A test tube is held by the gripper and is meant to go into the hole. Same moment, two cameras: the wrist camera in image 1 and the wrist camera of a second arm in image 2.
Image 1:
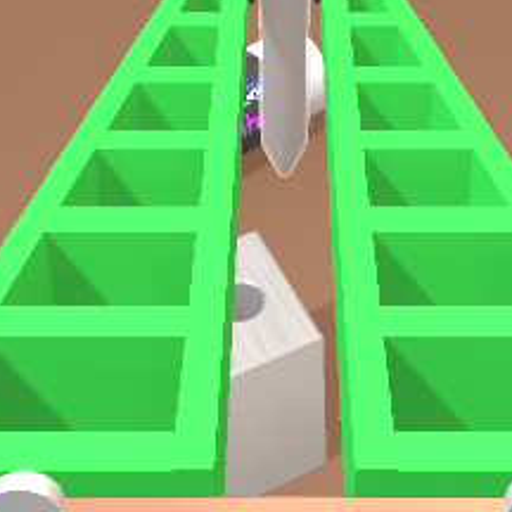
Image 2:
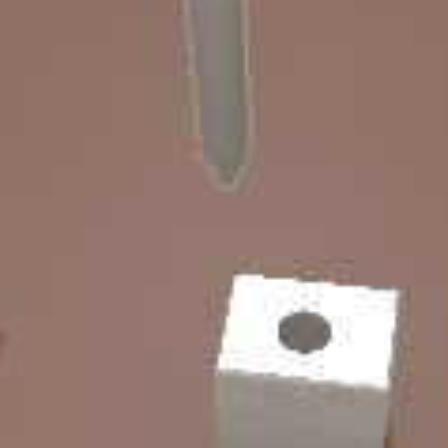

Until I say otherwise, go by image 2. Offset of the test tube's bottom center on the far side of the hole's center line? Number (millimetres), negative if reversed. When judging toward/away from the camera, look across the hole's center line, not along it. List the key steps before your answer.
Image 2: bottom at [227, 186], hole at [304, 331]
Image 1: bottom at [284, 173], hole at [240, 300]
Let g be the gap along the axis, d the offset away from image 2's camera, and s the offset to the right in image 2
s ≈ -13.0 mm
In image 2 it looks 21.9 mm out along the axis: 0.63 g + 0.77 d + 0.03 s = 21.9
In image 1 it looks 19.5 mm out along the axis: 0.68 g - 0.34 d + 0.65 s = 19.5
Solving: g = 39.4 mm, d = -3.3 mm
So: -3.3

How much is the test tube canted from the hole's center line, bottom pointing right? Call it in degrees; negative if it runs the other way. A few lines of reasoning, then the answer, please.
Bottom at [227, 186]
30 mm back along its center line: [217, 34]
If it were straight, that would be at [224, 32]
The difference has a component of 6.7 px left
At about 7.23 px/mm, that's 6.7 / 7.23 = 0.9 mm
Its rear end leans asin(0.9 / 30) = 2° that way, so its bottom points right
So: 2

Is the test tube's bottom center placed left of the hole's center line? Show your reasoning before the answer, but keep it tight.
Bottom at [227, 186], hole at [304, 331]
Gap along the axis ≈ 39.4 mm
Pushed straight in, it lands at [231, 345]
Its miss has a component of 73.3 px left
Scale that way ≈ 5.66 px/mm
Offset = 73.3 / 5.66 = 13.0 mm
So: yes

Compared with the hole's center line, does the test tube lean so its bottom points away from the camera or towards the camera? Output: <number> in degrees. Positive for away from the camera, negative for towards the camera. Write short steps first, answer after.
Bottom at [227, 186]
30 mm back along its center line: [217, 34]
If it were straight, that would be at [224, 32]
The difference has a component of 2.5 px towards the camera
At about 4.71 px/mm, that's 2.5 / 4.71 = 0.5 mm
Its rear end leans asin(0.5 / 30) = 1° that way, so its bottom points away from the camera
So: 1
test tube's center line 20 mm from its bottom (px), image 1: [284, 80]
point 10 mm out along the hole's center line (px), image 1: [237, 262]
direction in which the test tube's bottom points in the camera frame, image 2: [0.03, 0.59, 0.80]
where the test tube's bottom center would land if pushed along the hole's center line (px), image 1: [290, 337]

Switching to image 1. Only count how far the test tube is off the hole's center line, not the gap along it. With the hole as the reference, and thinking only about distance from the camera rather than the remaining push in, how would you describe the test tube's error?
Closer to the camera than the target

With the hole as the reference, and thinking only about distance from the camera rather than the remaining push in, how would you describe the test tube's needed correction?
Further from the camera
